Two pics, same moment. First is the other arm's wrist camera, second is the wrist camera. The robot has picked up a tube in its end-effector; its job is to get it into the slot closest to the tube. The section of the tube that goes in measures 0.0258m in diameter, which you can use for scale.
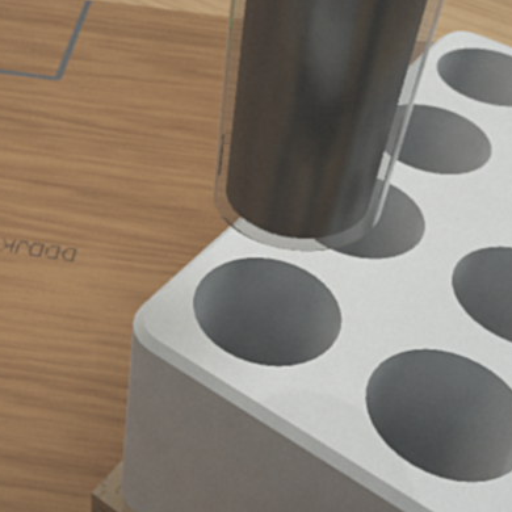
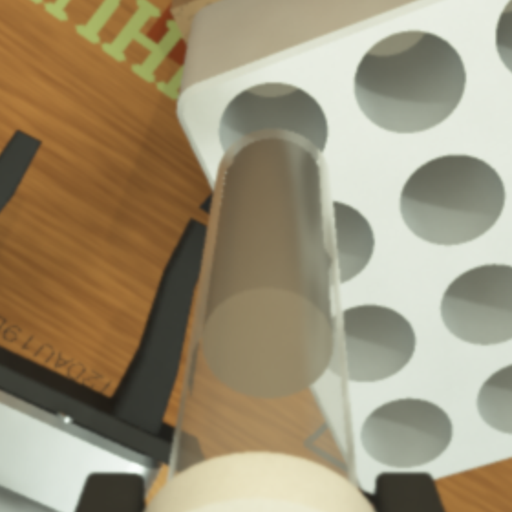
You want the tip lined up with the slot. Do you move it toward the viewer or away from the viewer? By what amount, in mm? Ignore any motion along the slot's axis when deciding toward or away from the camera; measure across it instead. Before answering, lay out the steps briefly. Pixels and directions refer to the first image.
The first image: tip at (295, 202), slot at (267, 308)
The second image: tip at (273, 179), slot at (273, 132)
Let g be the gap along the axis, d the offset away from the first image's camera, and s the offset to the right in the first image
s ≈ -0.2 mm
In the first image it looks 17.0 mm out along the axis: 0.71 g + 0.71 d = 17.0
In the second image it looks 10.7 mm out along the axis: 0.44 g - 0.59 d + 0.67 s = 10.7
Solving: g = 24.2 mm, d = -0.3 mm
Answer: away, 0.3 mm
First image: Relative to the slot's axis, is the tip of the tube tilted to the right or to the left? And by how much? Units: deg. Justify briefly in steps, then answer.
Tip at (295, 202)
20 mm back along its center line: (318, 80)
If it were straight, that would be at (327, 83)
The difference has a component of 9.7 px to the left
At about 7.46 px/mm, that's 9.7 / 7.46 = 1.3 mm
Its back end leans asin(1.3 / 20) = 4° that way, so its tip points to the right
Answer: right, 4°
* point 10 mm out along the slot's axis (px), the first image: (278, 268)
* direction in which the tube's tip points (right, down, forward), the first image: [0.01, 0.64, 0.77]
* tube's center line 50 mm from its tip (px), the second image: (269, 298)
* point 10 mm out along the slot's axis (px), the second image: (274, 151)
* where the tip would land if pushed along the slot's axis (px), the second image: (272, 132)
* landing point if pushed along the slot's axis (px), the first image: (265, 309)
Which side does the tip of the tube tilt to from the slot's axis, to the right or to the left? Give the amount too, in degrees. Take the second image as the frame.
right, 1°
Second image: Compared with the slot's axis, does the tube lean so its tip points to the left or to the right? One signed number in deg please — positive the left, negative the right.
-1
